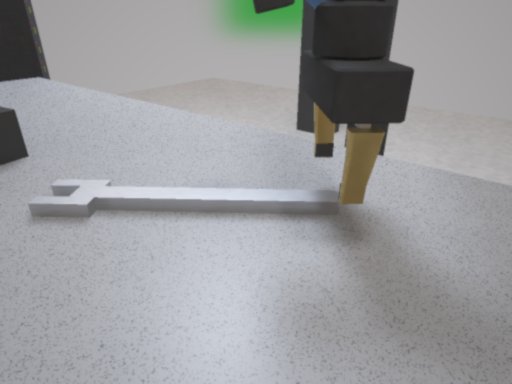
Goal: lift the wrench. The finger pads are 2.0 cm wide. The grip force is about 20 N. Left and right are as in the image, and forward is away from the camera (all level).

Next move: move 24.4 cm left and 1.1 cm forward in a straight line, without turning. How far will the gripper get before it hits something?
All the way
